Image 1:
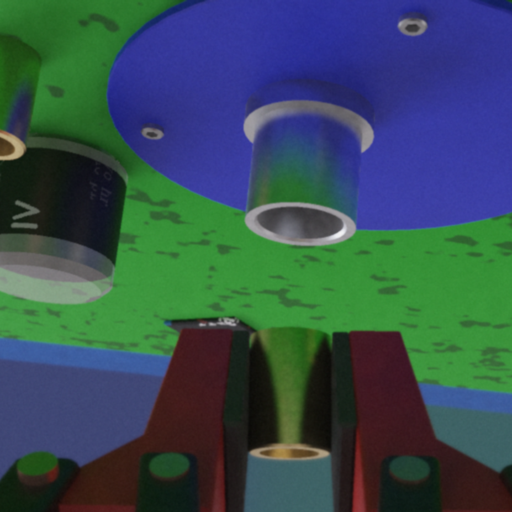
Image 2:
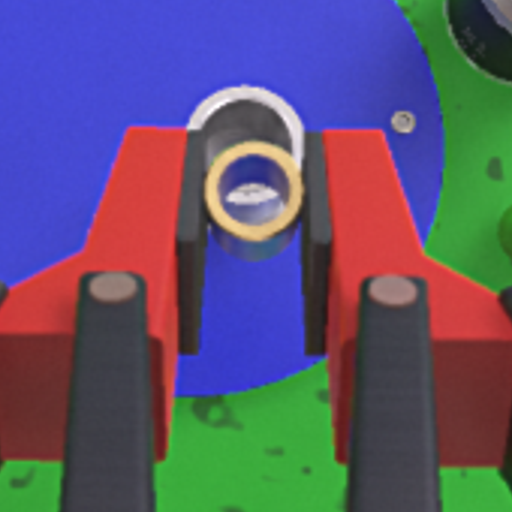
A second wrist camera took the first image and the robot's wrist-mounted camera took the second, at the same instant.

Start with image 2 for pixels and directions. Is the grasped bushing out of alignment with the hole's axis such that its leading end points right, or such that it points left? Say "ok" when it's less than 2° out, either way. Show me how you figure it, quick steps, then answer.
Leading end at [253, 216]
10 mm back along its center line: [253, 201]
If it were straight, that would be at [259, 201]
The difference has a component of 5.8 px left
At about 7.85 px/mm, that's 5.8 / 7.85 = 0.7 mm
Its back end leans asin(0.7 / 10) = 4° that way, so its leading end points right
So: Right
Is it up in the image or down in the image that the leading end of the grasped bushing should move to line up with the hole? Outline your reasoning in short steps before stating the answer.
Leading end at [253, 216], hole at [245, 144]
Gap along the axis ≈ 25.4 mm
Pushed straight in, it lands at [241, 246]
Its miss has a component of 102.7 px down in the image
Scale that way ≈ 6.16 px/mm
Offset = 102.7 / 6.16 = 16.7 mm
So: Up
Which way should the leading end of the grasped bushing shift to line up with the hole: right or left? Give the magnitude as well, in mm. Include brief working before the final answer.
Leading end at [253, 216], hole at [245, 144]
Gap along the axis ≈ 25.4 mm
Pushed straight in, it lands at [241, 246]
Its miss has a component of 4.2 px left
Scale that way ≈ 6.27 px/mm
Offset = 4.2 / 6.27 = 0.7 mm
So: 0.7 mm right
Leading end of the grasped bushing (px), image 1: [290, 338]
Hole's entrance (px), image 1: [300, 225]
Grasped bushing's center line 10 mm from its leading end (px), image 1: [290, 402]
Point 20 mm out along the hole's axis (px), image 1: [290, 334]
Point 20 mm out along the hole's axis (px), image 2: [255, 109]
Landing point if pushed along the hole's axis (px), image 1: [304, 185]
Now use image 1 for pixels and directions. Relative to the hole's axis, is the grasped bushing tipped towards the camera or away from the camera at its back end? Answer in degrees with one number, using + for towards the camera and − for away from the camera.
1
